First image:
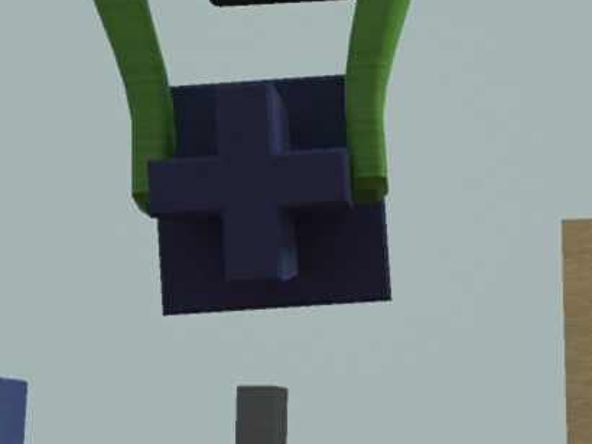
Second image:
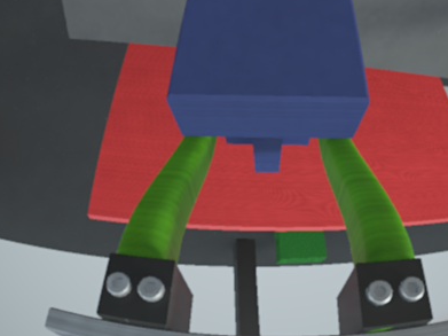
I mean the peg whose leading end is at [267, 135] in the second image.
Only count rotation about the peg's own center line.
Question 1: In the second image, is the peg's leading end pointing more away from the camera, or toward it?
Away
